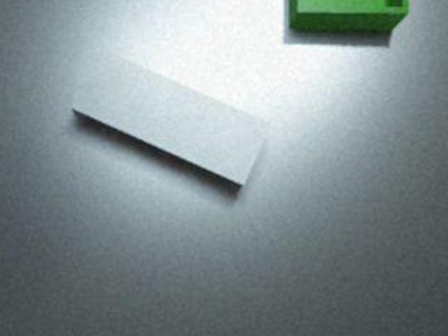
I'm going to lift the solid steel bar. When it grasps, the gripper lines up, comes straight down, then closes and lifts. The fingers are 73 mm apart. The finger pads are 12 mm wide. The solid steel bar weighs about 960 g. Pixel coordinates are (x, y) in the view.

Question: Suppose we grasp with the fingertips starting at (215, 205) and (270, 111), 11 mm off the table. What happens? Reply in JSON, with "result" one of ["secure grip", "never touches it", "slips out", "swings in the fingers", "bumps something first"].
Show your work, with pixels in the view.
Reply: Way in: clear.
The fingers overlap it by 12 mm from their tips.
Width at the pads: 45 mm
Once gripped, the pads press on it head-on.
Weight: about 960 g
Center of mass: (170, 120), 55 mm horizontally from the middle of where it's gripped
That's more twist than the pads can resist.
Answer: {"result": "swings in the fingers"}
